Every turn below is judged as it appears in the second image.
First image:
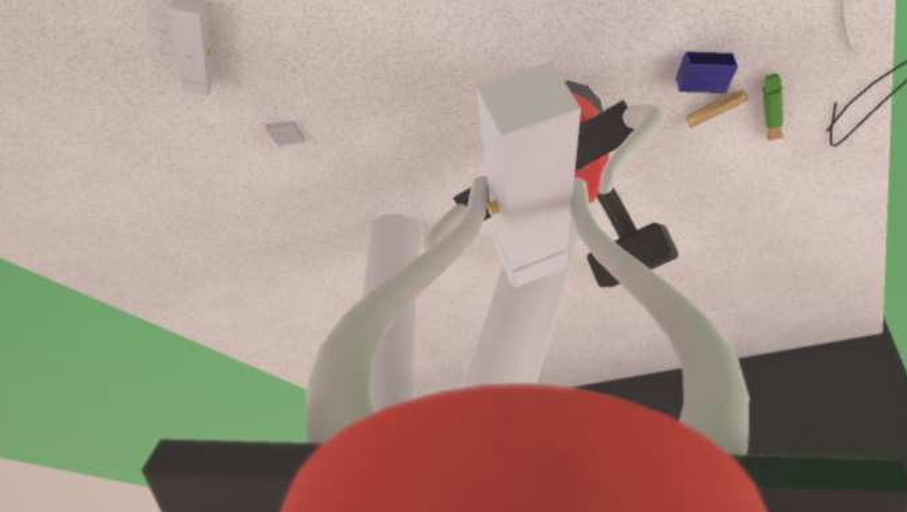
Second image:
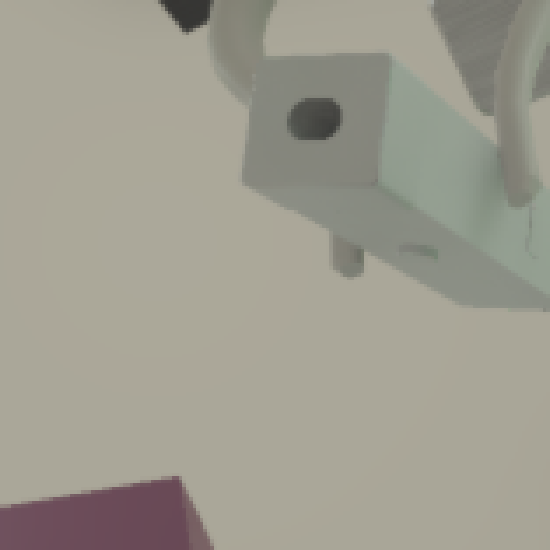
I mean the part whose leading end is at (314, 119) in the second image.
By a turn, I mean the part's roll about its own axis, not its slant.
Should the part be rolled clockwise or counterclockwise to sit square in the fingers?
Counterclockwise
